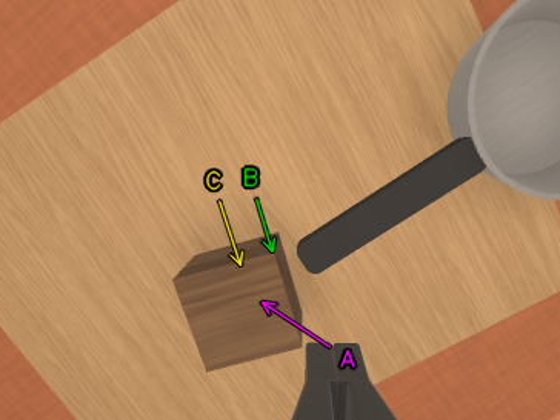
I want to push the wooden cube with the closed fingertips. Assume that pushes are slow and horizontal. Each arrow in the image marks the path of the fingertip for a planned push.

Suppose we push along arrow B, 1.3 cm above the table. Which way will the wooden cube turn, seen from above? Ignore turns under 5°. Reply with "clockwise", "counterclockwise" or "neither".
clockwise
